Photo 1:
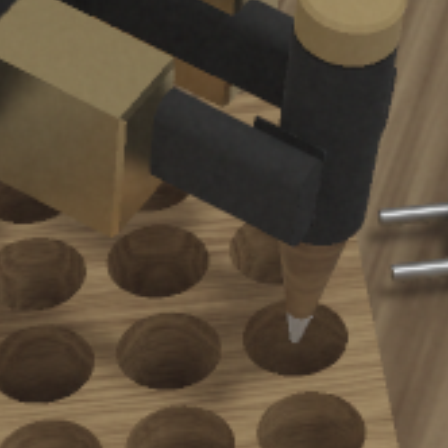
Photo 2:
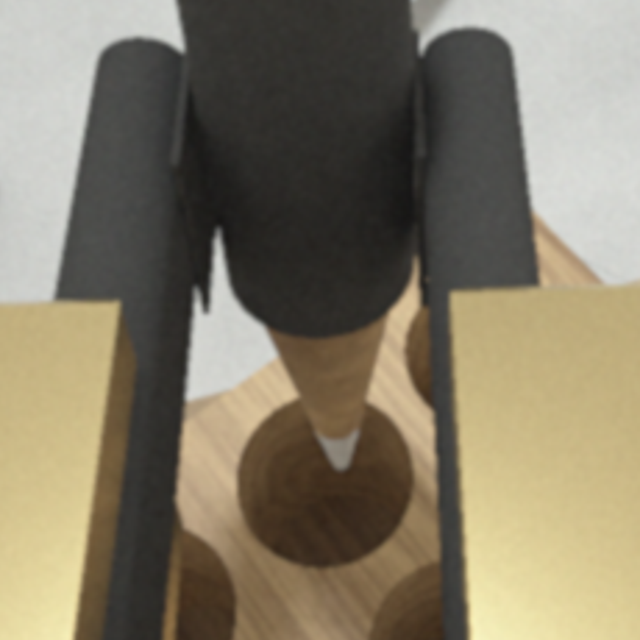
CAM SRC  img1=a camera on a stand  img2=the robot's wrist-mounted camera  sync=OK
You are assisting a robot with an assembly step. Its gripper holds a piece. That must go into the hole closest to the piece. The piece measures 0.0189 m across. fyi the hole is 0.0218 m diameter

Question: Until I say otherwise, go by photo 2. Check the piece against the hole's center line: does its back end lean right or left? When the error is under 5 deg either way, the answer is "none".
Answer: none
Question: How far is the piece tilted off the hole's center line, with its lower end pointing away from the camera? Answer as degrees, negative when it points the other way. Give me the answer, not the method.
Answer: -8
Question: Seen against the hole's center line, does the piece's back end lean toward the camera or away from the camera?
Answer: Away
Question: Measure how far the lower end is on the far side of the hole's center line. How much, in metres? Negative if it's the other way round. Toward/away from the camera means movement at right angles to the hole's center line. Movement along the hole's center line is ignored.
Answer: 0.0007
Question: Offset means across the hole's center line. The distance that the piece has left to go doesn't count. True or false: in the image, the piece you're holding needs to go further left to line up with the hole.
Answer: True
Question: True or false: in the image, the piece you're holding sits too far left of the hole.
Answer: False
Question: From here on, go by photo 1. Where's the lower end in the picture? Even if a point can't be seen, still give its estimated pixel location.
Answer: (294, 339)
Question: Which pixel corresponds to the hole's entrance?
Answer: (295, 337)
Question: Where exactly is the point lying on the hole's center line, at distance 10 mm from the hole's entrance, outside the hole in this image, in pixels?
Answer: (294, 303)
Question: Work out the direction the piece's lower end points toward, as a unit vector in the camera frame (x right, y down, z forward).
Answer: [-0.11, 0.59, 0.80]
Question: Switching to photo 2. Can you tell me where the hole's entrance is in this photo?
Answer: (325, 477)
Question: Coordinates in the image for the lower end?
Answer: (340, 461)
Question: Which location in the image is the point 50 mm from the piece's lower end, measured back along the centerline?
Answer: (315, 202)
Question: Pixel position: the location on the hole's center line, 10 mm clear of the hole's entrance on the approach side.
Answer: (318, 448)
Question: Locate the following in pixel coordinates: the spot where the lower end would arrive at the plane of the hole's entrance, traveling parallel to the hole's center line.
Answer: (341, 467)
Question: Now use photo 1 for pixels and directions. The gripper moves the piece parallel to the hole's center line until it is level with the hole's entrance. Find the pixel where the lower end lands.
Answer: (295, 345)
